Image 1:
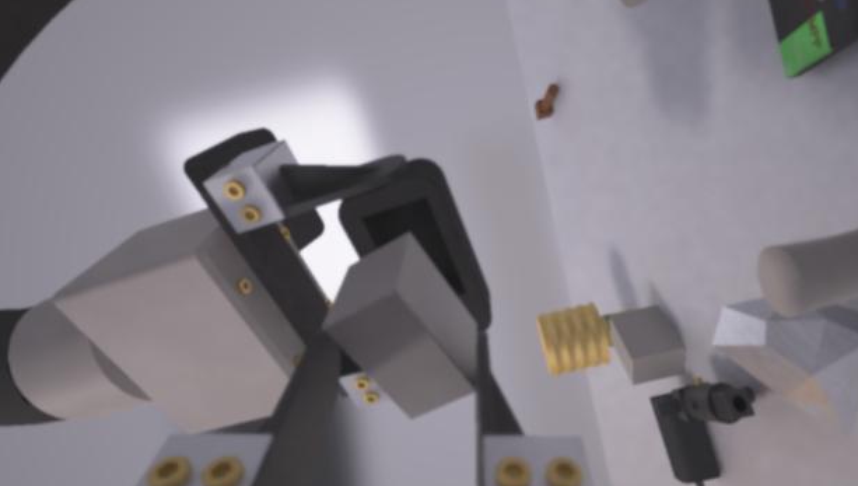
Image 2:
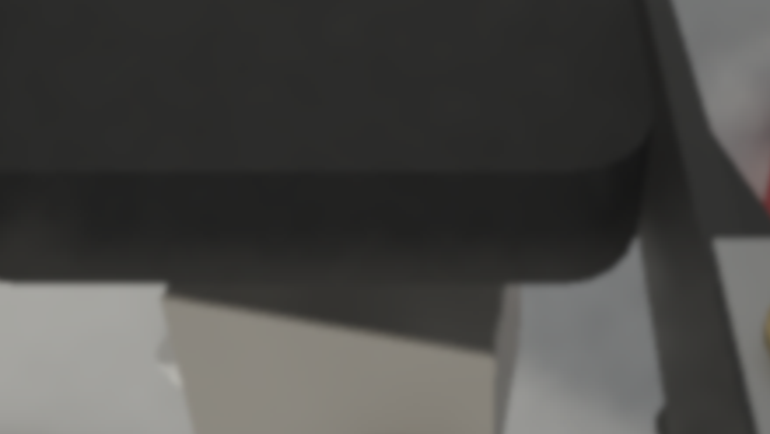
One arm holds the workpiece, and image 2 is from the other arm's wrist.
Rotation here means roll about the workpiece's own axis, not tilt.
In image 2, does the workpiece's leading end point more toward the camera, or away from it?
toward
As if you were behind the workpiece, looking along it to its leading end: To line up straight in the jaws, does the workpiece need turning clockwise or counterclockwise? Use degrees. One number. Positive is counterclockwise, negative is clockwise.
-32
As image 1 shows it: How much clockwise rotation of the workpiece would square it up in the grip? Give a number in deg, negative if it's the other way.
32
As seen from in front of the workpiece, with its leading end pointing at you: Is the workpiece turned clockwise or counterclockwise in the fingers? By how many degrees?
clockwise, 32 deg
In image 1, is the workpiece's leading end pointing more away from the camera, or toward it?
away
